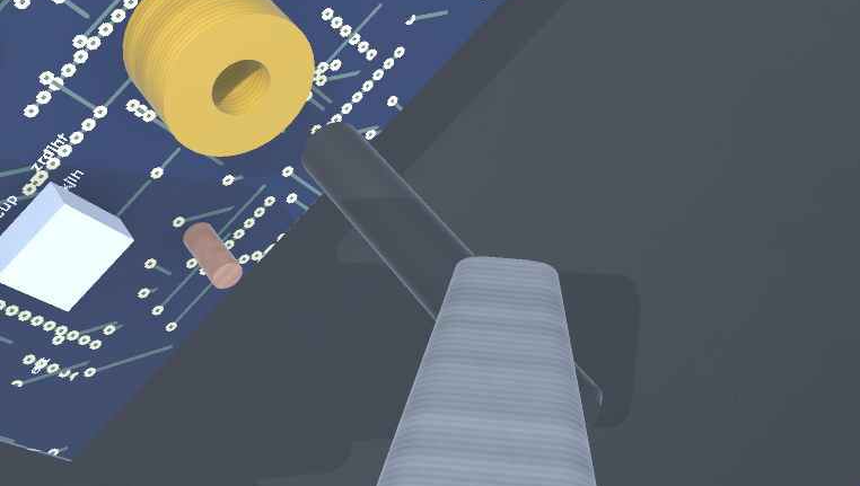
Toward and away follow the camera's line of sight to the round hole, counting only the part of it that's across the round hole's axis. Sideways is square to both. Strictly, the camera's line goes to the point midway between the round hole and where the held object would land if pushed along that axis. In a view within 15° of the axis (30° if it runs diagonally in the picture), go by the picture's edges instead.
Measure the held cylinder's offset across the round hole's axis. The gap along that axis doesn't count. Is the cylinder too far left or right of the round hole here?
right

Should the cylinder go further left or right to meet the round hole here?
left
